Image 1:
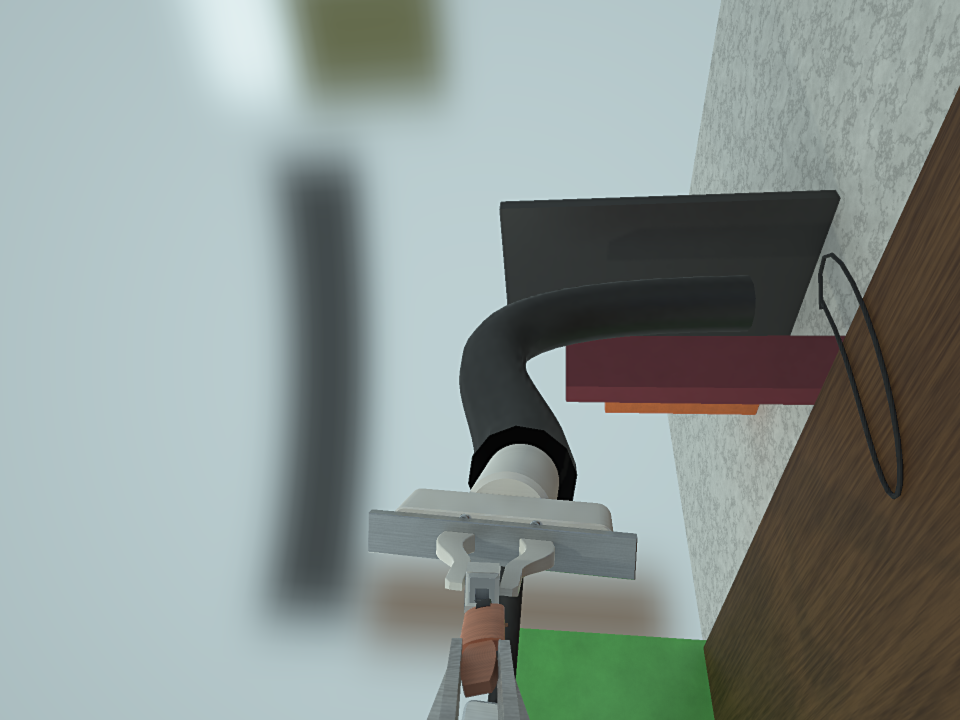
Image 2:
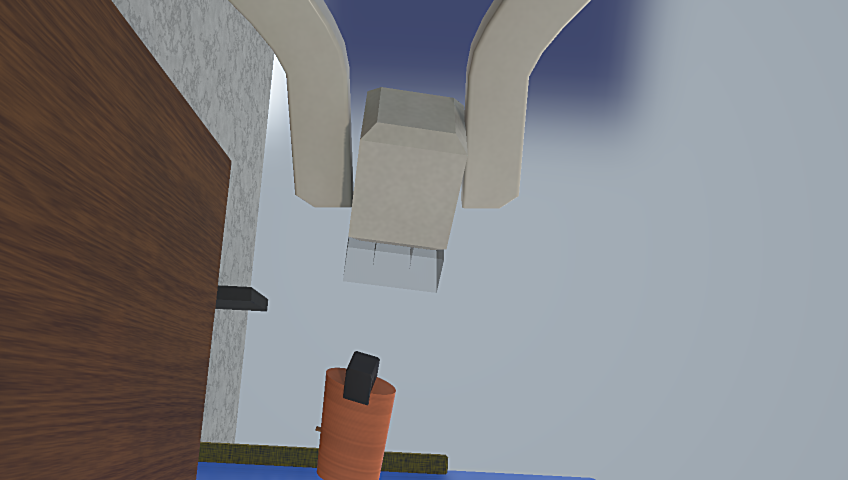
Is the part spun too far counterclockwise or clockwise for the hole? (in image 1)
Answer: Counterclockwise

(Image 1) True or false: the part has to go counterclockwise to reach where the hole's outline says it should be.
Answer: False.

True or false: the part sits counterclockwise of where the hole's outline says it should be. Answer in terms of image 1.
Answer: True.

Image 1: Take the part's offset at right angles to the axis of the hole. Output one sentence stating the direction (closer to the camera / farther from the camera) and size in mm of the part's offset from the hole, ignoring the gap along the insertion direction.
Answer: The part is 5 mm closer to the camera.

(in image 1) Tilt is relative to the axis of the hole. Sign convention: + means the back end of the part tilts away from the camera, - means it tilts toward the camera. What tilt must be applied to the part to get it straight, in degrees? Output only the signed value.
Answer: +2

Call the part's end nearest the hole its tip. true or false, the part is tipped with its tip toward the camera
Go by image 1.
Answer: false

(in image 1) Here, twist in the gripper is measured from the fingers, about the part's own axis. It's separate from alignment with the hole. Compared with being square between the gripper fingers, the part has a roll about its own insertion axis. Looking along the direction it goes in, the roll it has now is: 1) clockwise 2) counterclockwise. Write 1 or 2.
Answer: 2

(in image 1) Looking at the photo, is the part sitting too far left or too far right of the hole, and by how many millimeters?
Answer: Too far right, 1 mm
